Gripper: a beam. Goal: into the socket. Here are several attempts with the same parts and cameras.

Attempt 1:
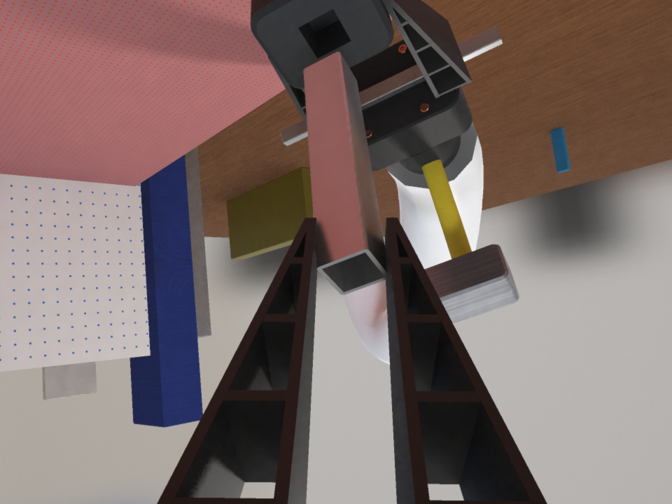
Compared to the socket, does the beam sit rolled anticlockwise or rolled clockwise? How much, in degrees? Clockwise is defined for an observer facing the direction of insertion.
0 deg
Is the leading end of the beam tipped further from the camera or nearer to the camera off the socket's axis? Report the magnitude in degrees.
0 deg
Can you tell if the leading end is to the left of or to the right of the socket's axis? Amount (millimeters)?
0 mm
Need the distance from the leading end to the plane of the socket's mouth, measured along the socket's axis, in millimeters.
28 mm

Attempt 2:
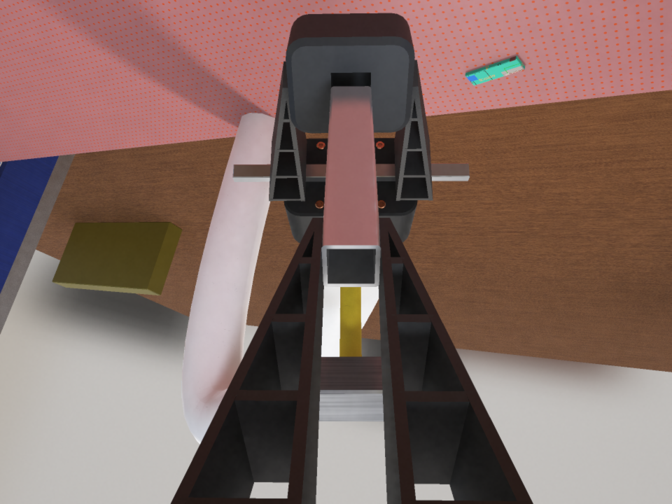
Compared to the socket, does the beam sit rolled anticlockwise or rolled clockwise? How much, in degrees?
0 deg
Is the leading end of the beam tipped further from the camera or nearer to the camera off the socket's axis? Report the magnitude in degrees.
0 deg
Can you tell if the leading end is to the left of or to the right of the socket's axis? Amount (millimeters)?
0 mm
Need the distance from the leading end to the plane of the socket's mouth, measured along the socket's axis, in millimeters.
11 mm

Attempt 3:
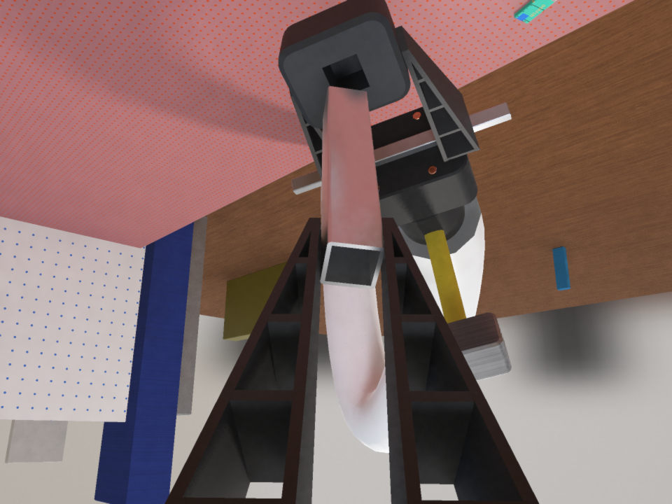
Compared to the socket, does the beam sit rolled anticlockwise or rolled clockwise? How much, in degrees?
Clockwise, 32 deg
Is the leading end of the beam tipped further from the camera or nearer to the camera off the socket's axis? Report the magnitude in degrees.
0 deg
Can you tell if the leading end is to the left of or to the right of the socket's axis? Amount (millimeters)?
Left, 1 mm
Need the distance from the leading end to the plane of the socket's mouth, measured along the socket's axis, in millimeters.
30 mm

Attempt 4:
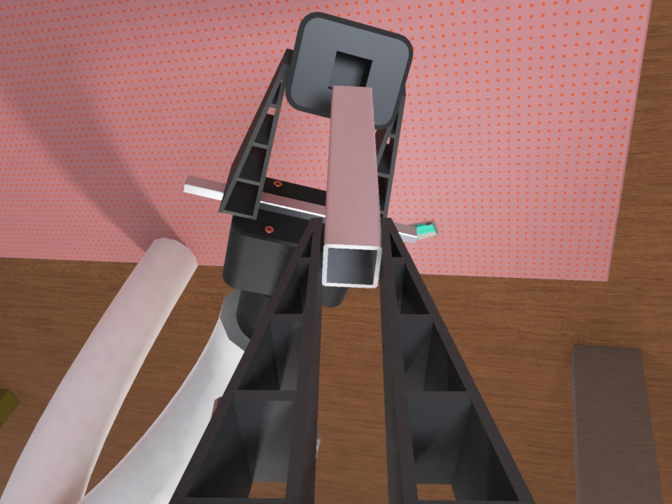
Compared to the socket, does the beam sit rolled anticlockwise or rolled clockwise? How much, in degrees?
Anticlockwise, 12 deg
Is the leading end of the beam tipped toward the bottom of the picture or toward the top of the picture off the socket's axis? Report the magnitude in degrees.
Up, 22 deg
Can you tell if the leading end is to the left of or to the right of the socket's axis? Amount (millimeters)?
Left, 2 mm
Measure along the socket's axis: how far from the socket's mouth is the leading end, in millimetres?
Hard to tell when looking along the axis: roughly 16 to 42 mm. A look from the side would settle it.

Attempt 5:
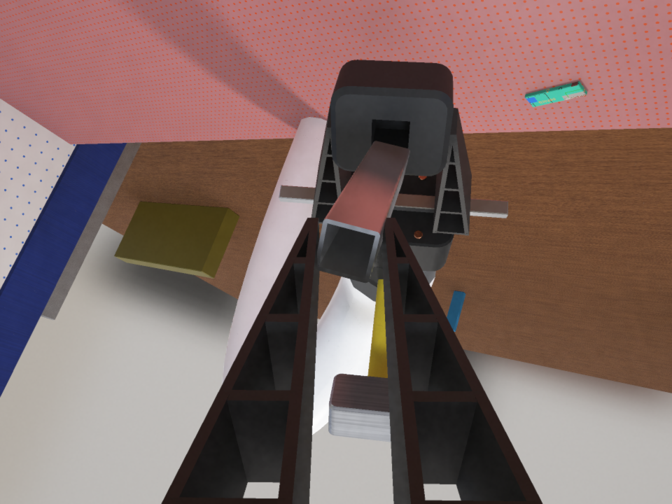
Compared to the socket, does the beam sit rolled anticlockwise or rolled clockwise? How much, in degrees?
Clockwise, 9 deg
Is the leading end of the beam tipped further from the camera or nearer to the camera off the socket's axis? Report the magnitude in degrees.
Further, 18 deg
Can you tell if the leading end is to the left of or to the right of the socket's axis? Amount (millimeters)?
Right, 1 mm
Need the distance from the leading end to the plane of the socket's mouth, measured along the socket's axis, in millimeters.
14 mm

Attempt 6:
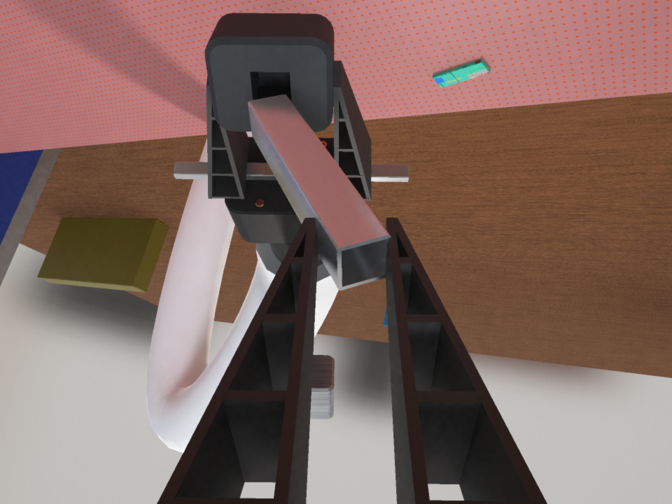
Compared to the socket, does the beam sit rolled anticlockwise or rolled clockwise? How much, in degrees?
Anticlockwise, 1 deg
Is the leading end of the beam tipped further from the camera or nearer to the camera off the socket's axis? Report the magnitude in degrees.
Further, 8 deg
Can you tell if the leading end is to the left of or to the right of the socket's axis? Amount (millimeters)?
Right, 1 mm
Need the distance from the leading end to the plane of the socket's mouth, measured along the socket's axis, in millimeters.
18 mm

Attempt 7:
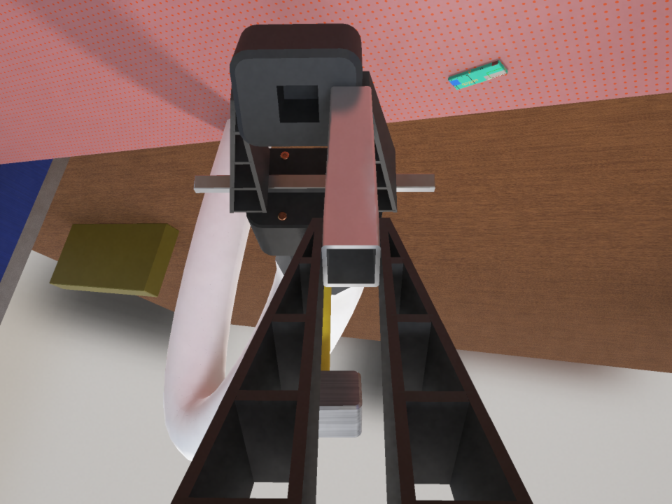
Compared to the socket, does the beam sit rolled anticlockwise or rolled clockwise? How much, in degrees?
0 deg
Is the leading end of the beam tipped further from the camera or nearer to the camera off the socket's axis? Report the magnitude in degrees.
0 deg
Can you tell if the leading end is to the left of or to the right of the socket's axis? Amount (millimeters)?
Right, 20 mm
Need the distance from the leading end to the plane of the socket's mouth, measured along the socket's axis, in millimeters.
1 mm

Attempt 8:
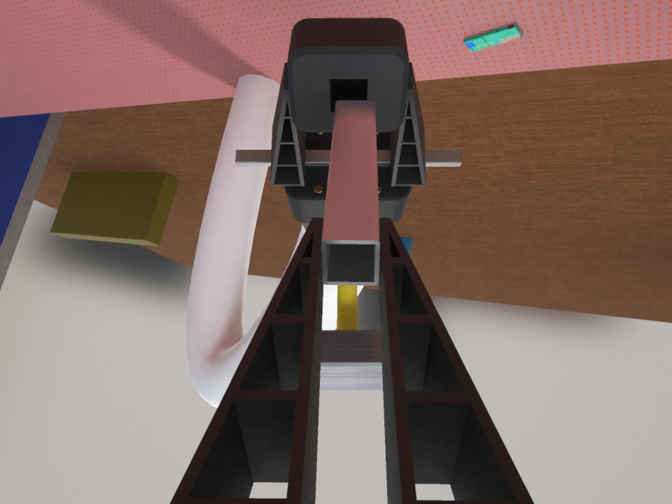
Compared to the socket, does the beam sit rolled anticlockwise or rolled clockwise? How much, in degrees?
0 deg
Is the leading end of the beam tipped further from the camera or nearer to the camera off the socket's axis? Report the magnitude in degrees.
Further, 10 deg
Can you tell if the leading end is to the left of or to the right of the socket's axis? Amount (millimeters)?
Right, 3 mm
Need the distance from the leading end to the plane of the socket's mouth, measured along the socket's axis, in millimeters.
22 mm
